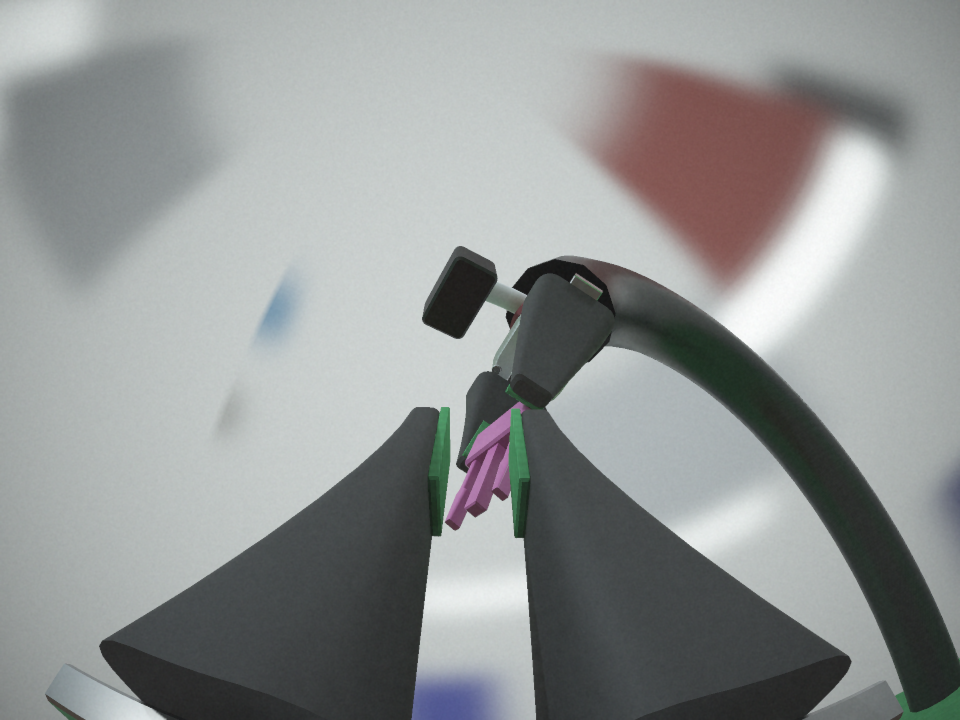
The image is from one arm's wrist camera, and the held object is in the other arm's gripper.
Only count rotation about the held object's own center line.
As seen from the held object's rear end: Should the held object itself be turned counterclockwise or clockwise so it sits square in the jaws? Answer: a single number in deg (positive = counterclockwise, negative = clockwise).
-14.0
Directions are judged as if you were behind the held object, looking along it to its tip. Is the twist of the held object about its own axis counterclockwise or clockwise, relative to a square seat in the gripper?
Counterclockwise
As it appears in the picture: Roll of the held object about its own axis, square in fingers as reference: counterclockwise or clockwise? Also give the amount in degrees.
14.0° clockwise
